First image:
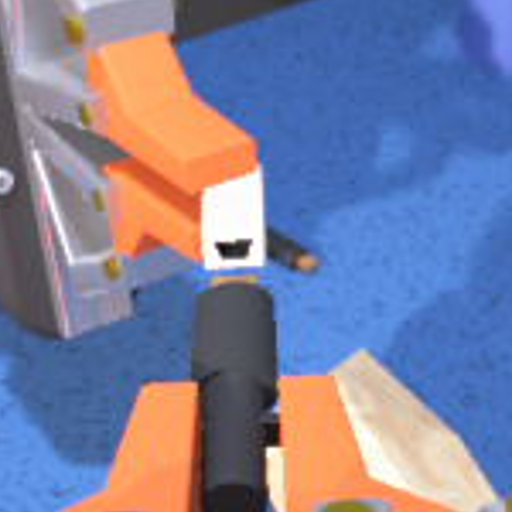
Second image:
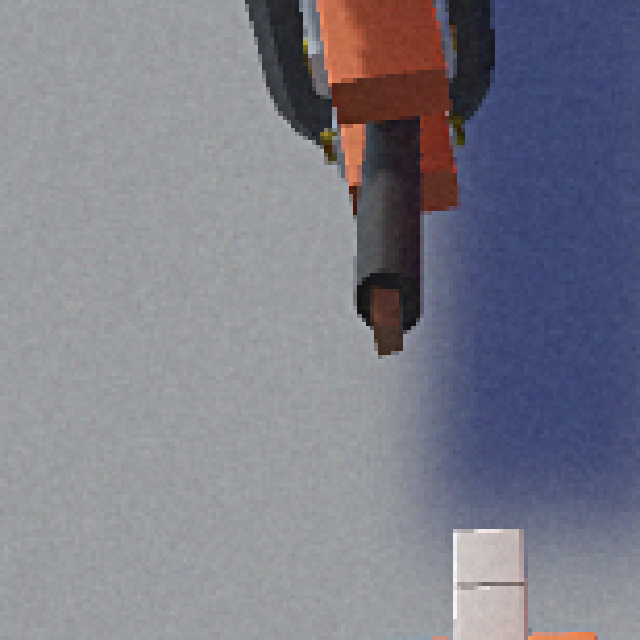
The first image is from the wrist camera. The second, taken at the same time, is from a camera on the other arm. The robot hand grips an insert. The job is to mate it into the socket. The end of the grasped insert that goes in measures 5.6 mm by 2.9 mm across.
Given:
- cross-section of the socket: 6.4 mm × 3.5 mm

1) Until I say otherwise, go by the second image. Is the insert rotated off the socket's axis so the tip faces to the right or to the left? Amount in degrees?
0°
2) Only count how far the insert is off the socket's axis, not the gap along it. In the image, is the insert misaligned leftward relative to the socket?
Yes
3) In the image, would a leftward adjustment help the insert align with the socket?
No
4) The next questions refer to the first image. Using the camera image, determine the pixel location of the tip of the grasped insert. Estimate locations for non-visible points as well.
(234, 285)
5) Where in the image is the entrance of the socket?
(233, 249)
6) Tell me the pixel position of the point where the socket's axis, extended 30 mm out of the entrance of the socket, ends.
(233, 359)
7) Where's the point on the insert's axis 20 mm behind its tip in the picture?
(234, 374)
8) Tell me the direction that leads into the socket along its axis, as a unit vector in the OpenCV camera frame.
[-0.03, -0.60, 0.80]
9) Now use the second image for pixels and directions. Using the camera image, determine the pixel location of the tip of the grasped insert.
(387, 340)
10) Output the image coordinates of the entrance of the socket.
(490, 553)
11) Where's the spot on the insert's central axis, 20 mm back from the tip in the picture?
(390, 205)
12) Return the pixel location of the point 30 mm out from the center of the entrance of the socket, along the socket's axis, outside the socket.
(484, 316)
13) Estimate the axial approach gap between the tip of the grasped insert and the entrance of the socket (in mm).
28.1
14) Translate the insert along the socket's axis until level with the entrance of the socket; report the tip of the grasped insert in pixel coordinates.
(384, 563)
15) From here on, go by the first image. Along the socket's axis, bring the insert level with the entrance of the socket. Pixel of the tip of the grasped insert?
(234, 188)
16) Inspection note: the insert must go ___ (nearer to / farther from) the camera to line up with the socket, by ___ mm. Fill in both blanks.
Farther from, 10.4 mm
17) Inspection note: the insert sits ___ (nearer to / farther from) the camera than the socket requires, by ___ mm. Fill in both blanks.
Nearer to, 10.4 mm
